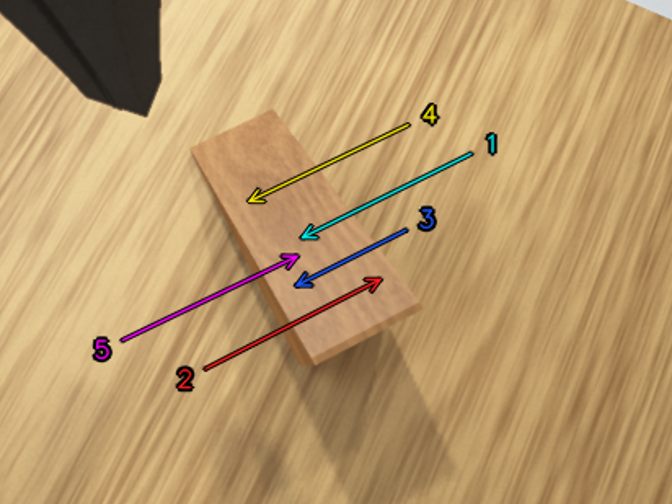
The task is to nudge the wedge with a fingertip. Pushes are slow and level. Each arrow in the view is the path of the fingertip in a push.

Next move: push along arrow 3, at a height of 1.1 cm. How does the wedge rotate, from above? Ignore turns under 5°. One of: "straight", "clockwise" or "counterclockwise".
clockwise
